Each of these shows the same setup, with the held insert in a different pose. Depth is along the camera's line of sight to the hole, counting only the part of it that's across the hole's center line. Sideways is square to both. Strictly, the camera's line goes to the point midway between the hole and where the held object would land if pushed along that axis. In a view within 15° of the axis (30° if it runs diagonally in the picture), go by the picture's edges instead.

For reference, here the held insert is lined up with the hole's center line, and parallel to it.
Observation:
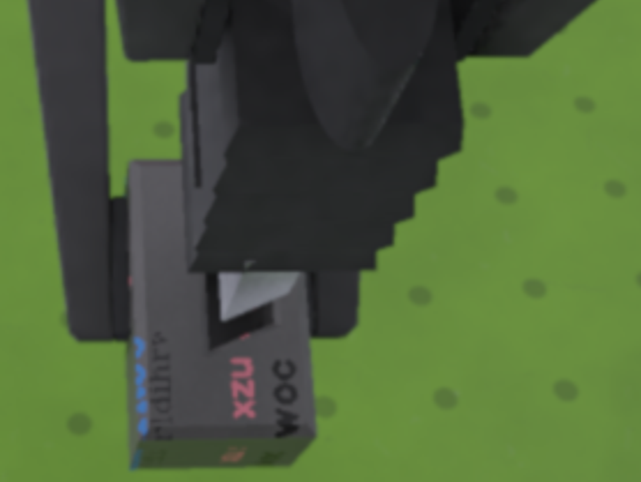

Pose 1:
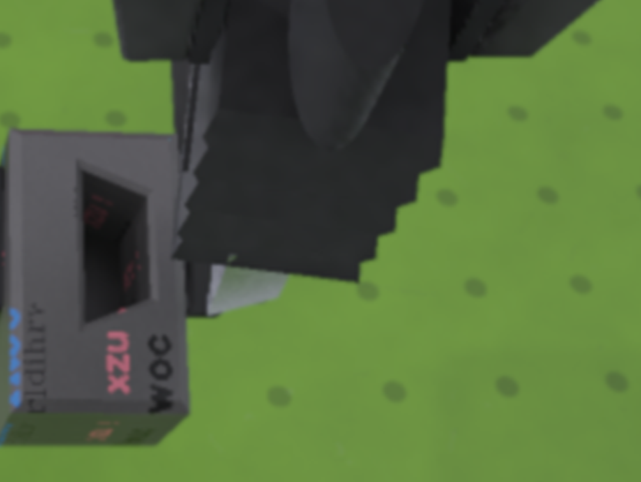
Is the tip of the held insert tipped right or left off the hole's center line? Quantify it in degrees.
right, 7°
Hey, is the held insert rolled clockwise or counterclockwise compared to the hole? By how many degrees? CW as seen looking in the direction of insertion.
clockwise, 9°
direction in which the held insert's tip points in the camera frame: [-0.03, 0.36, 0.93]
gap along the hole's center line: 11.6 mm

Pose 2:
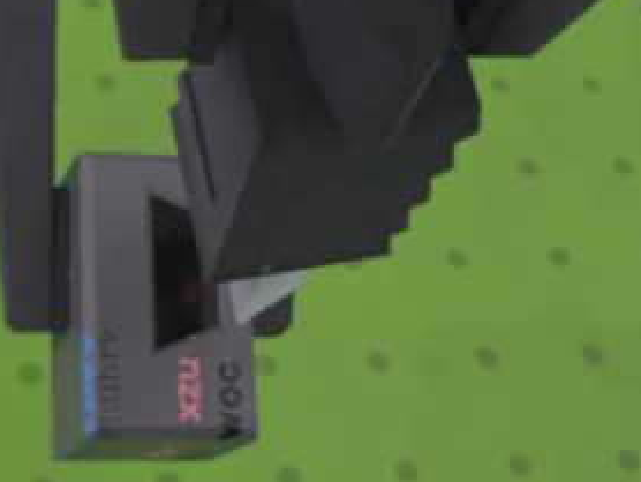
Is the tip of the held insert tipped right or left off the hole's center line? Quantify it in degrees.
right, 10°
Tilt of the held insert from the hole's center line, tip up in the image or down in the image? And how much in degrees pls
down, 3°
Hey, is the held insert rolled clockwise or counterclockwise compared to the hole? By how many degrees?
counterclockwise, 9°
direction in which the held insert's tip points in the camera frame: [-0.03, 0.36, 0.93]
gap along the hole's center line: 13.3 mm
